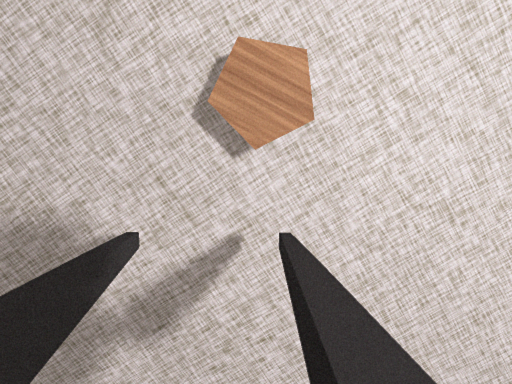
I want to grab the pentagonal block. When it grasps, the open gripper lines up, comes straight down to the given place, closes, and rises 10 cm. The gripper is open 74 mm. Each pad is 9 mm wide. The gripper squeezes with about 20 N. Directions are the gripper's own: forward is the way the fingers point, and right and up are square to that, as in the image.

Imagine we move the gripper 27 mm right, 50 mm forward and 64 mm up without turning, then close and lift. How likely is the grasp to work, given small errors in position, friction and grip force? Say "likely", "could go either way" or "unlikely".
likely

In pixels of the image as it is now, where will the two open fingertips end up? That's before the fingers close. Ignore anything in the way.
(201, 119) and (313, 121)

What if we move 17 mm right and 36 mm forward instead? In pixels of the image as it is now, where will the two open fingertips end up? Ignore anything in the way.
(185, 219) and (298, 220)

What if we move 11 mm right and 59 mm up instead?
(154, 126) and (303, 128)
